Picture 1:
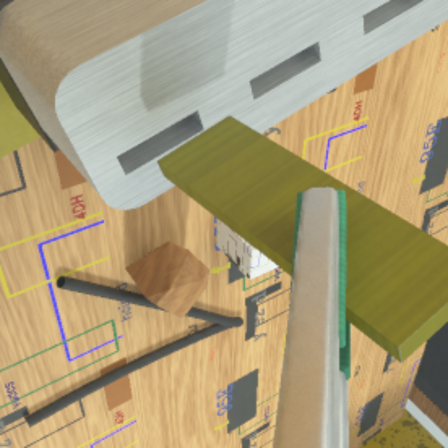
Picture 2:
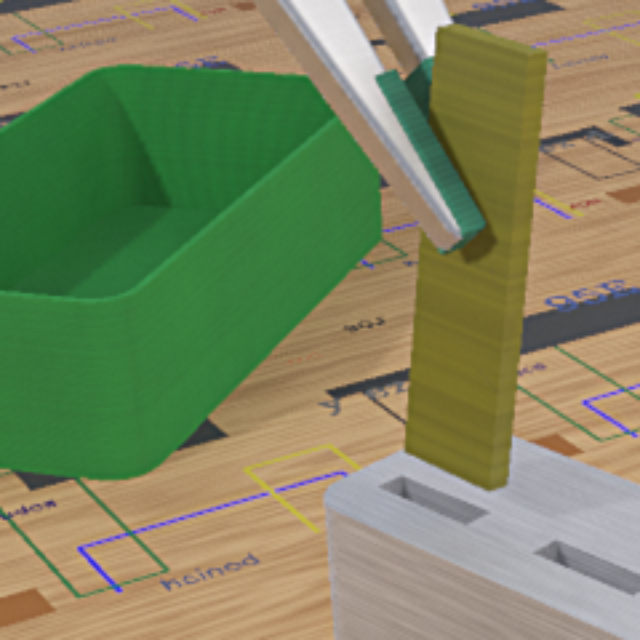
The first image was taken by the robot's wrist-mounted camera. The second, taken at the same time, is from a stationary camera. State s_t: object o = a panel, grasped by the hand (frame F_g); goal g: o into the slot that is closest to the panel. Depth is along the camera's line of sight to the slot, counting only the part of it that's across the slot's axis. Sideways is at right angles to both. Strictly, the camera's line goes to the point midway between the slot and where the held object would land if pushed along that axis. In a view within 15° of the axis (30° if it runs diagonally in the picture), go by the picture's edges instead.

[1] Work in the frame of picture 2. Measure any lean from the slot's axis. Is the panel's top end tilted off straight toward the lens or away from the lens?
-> Away from the lens, 3 degrees.
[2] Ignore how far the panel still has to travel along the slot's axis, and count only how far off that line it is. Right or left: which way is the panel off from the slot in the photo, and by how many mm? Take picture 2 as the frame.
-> Right, 5 mm
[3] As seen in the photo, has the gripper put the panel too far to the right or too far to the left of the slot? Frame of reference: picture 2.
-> It has put it too far to the right.
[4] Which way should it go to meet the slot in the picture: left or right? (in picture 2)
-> Left
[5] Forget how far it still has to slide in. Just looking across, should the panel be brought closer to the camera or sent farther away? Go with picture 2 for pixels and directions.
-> farther away
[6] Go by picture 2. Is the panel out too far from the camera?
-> No
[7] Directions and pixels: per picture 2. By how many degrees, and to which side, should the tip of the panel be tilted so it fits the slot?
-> 7° to the right
